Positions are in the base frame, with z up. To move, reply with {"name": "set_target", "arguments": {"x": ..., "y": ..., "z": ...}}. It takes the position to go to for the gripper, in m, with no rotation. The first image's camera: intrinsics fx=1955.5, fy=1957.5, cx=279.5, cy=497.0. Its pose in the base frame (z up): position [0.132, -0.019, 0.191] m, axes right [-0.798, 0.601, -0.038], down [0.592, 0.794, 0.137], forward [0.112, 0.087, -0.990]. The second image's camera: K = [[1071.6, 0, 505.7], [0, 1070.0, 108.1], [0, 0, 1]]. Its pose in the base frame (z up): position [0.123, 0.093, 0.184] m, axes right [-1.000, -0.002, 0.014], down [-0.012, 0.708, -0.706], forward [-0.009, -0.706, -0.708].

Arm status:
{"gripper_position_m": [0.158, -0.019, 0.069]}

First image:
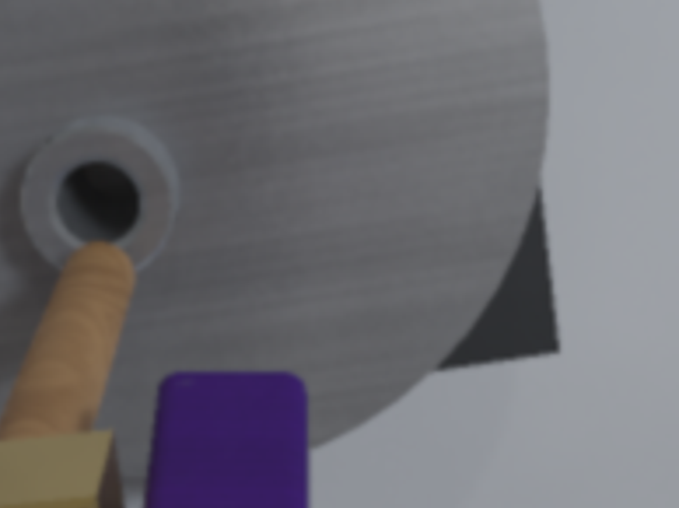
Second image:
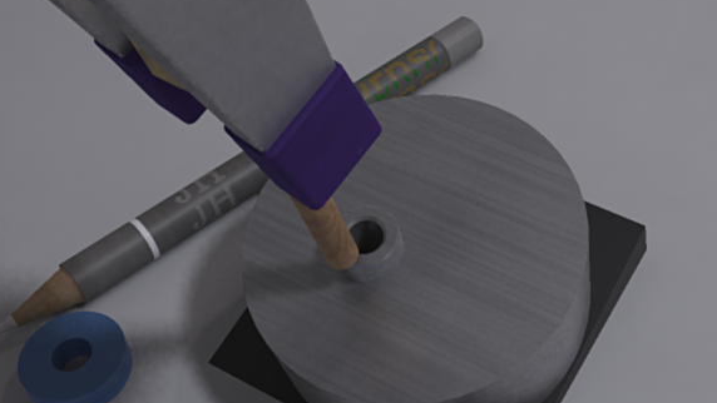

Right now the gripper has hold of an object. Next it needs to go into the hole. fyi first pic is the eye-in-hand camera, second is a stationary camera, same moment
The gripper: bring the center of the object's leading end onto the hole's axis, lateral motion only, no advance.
{"name": "set_target", "arguments": {"x": 0.155, "y": -0.024, "z": 0.070}}
